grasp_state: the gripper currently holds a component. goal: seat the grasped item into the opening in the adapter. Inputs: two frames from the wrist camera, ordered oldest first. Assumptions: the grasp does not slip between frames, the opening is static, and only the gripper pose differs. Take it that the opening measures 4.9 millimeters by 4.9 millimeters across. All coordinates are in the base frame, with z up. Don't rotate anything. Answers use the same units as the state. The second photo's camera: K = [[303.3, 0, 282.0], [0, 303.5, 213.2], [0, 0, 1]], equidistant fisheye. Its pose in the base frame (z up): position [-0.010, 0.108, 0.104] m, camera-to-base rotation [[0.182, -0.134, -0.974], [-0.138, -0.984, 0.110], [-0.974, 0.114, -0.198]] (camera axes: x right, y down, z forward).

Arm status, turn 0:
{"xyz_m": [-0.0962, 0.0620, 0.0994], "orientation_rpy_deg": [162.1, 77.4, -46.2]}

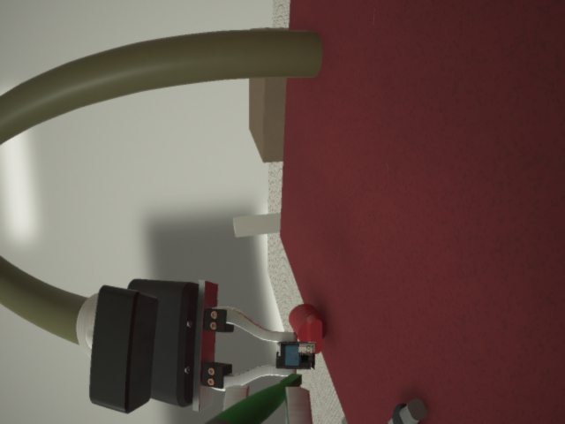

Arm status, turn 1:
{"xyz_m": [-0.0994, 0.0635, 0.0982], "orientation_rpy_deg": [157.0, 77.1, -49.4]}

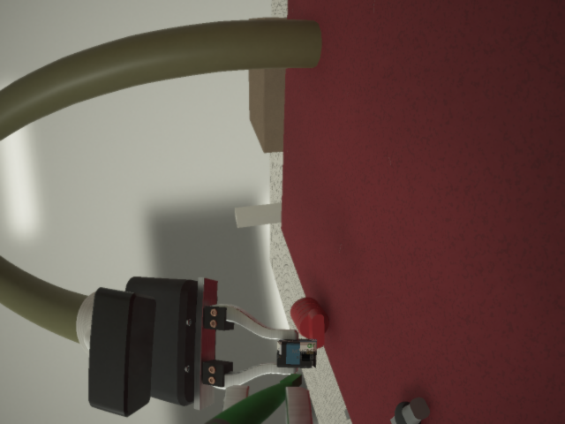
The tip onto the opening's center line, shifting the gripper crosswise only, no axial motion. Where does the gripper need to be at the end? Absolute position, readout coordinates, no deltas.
[-0.0991, 0.0617, 0.0985]
